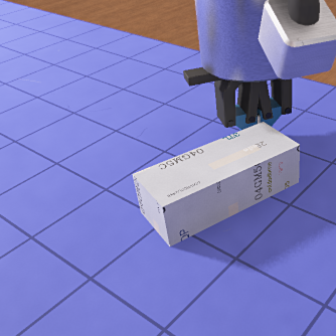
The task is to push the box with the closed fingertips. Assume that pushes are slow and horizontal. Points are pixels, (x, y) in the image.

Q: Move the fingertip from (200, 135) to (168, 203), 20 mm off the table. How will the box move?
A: It slides, and turns counterclockwise by about 25° (seen from above).
